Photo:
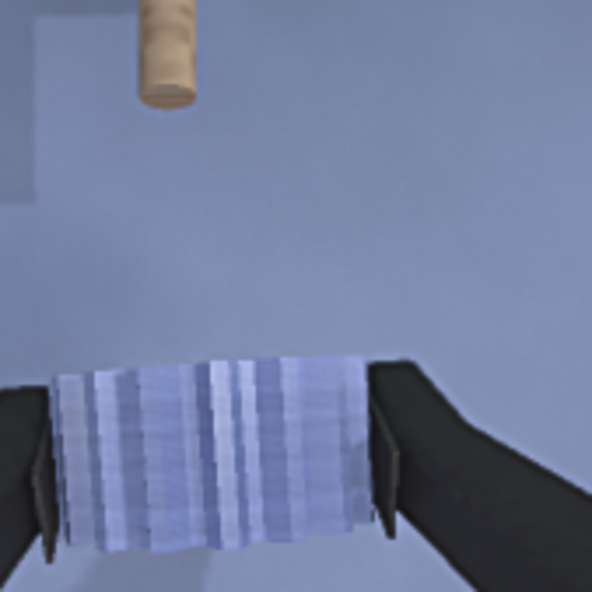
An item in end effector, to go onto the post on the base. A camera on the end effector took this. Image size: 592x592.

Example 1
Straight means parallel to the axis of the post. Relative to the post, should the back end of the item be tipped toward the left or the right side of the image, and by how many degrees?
Toward the left side, 3 degrees

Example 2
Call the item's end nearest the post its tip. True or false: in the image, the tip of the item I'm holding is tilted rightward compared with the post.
False

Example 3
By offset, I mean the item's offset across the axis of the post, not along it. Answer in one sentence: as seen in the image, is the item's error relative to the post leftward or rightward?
Its error is rightward.

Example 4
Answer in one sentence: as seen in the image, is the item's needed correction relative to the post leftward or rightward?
Its needed correction is leftward.

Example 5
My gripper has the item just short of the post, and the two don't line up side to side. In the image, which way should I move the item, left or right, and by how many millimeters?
Left, 4.8 mm

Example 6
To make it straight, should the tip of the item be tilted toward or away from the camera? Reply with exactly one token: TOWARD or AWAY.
AWAY
